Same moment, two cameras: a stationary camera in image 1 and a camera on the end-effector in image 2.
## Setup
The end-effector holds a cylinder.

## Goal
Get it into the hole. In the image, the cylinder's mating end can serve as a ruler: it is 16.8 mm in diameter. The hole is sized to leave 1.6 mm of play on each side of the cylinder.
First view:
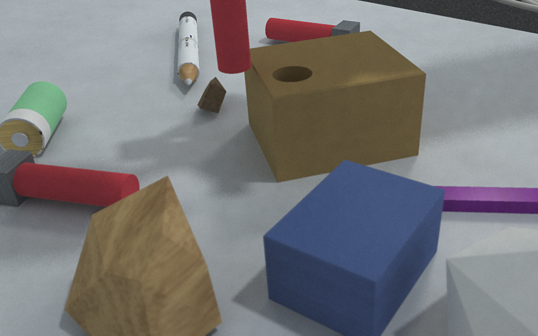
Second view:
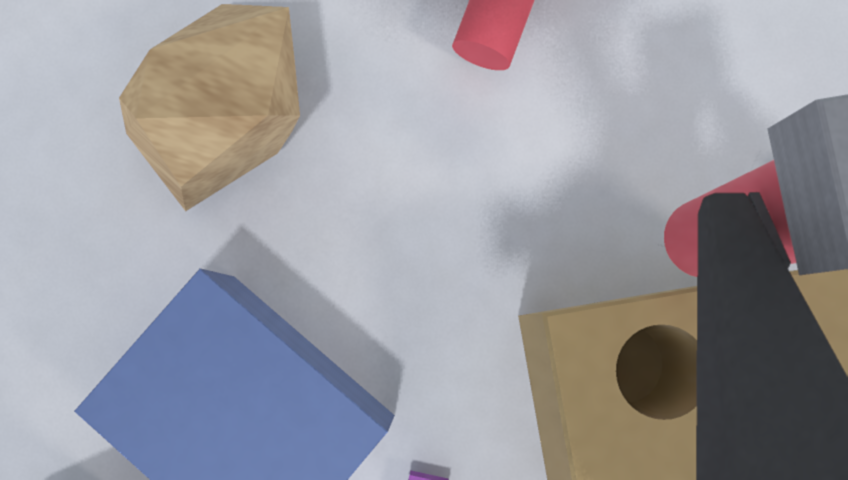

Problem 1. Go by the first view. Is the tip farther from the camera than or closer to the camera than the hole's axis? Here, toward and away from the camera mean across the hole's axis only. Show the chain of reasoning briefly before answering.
The first view: tip at x=234, y=67, hole at x=292, y=73
The second view: tip at x=703, y=238, hole at x=662, y=371
Let g be the gap along the axis, d the offset away from the first view's camera, and s the offset to the right in the first view
s ≈ -28.5 mm
In the first view it looks 4.8 mm out along the axis: 0.92 g + 0.39 d + 0.02 s = 4.8
In the second view it looks 3.3 mm out along the axis: 0.29 g + 0.94 d + 0.16 s = 3.3
Solving: g = 2.6 mm, d = 7.5 mm
Final answer: Farther
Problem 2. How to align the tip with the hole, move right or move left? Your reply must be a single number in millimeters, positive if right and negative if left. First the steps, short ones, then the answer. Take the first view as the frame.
Tip at x=234, y=67, hole at x=292, y=73
Gap along the axis ≈ 2.8 mm
Pushed straight in, it lands at x=235, y=72
Its miss has a component of 56.8 px left
Scale that way ≈ 1.99 px/mm
Offset = 56.8 / 1.99 = 28.5 mm
Final answer: 28.5
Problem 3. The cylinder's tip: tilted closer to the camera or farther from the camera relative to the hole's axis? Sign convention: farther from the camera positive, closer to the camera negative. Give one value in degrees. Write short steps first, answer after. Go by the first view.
If it were straight, the cylinder would be seen about 68° from end-on
It's seen about 67° from end-on
Its rear end leans 68 - 67 = 1° closer to the camera, so its tip points farther from the camera
Final answer: 1
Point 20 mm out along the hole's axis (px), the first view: x=290, y=34
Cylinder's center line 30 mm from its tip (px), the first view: x=228, y=8
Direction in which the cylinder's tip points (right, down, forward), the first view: [0.06, 0.83, 0.55]
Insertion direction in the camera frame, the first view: [0.06, 0.84, 0.54]
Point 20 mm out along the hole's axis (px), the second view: x=695, y=378
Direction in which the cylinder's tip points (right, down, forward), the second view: [0.01, 0.10, 0.99]
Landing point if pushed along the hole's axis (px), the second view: x=698, y=239
